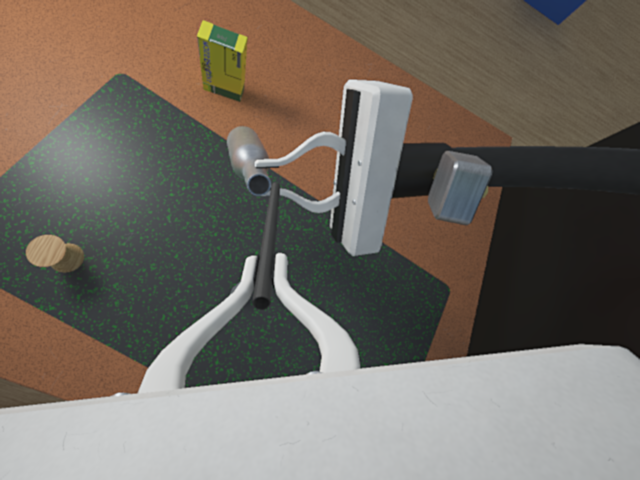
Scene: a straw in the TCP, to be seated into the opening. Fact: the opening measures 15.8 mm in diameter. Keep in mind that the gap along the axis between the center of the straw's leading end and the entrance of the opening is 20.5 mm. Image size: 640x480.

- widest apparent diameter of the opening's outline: 21 px
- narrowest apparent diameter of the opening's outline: 19 px

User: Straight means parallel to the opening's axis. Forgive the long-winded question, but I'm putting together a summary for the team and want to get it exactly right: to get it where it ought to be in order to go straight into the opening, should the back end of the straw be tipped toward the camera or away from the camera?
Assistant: Away

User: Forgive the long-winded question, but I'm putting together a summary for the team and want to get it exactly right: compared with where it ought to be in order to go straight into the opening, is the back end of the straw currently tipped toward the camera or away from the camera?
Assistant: Toward
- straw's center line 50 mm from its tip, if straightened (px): [291, 220]
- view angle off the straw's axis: 19.6°
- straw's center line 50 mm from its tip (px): [272, 216]

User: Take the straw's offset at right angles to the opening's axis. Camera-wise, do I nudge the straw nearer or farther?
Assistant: farther

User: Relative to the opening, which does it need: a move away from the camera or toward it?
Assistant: away
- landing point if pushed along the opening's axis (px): [270, 176]
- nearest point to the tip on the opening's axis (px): [263, 195]
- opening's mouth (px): [259, 185]
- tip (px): [275, 186]
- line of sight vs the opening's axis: 23.0°

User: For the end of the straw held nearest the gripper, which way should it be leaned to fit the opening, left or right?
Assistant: right

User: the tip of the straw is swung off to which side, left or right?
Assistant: right
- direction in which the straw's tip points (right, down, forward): [-0.09, -0.49, 0.87]

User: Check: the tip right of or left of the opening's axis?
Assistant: right

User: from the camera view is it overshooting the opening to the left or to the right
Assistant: to the right
